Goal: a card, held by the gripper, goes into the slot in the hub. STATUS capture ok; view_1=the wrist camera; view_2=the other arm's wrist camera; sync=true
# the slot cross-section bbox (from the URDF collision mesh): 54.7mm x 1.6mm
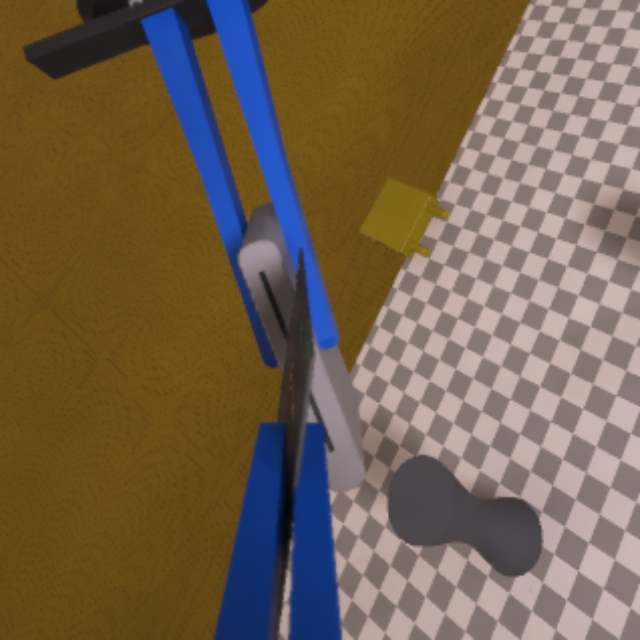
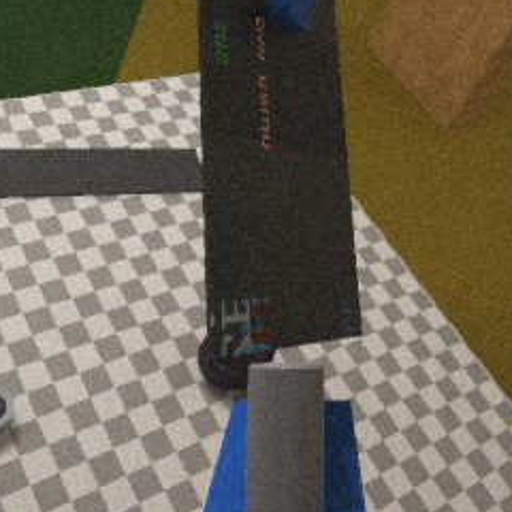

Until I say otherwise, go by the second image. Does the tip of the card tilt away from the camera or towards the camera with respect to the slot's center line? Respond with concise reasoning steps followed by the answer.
Tip at (295, 346)
50 mm back along its center line: (279, 82)
If it were straight, that would be at (297, 86)
The difference has a component of 4.4 px towards the camera
At about 1.43 px/mm, that's 4.4 / 1.43 = 3.1 mm
Its tail end leans asin(3.1 / 50) = 4° that way, so its tip points away from the camera
Answer: Away
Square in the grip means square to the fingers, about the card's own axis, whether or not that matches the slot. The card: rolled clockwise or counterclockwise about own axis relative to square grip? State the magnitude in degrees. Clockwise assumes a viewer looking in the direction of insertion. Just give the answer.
Clockwise, 8°
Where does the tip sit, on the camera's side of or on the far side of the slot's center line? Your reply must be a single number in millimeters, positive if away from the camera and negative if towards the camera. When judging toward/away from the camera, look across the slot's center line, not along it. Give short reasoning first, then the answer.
The second image: tip at (295, 346), slot at (296, 363)
The first image: tip at (288, 346), slot at (296, 361)
Let g be the gap along the axis, d the offset away from the second image's camera, and s the offset to the right in the second image
s ≈ -0.1 mm
In the second image it looks 2.9 mm out along the axis: 1.0 g = 2.9
In the first image it looks -3.9 mm out along the axis: 0.41 g + 0.82 d + 0.4 s = -3.9
Solving: g = 2.9 mm, d = -6.2 mm
Answer: -6.2
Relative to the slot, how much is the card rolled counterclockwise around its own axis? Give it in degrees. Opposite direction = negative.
-29
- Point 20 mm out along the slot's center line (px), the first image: (294, 396)
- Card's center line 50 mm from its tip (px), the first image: (289, 425)
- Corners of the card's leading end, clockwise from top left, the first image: (299, 252), (302, 252), (277, 440), (274, 439)
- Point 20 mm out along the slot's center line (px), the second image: (296, 254)
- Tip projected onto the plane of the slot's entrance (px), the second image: (295, 363)
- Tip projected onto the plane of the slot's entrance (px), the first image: (288, 341)
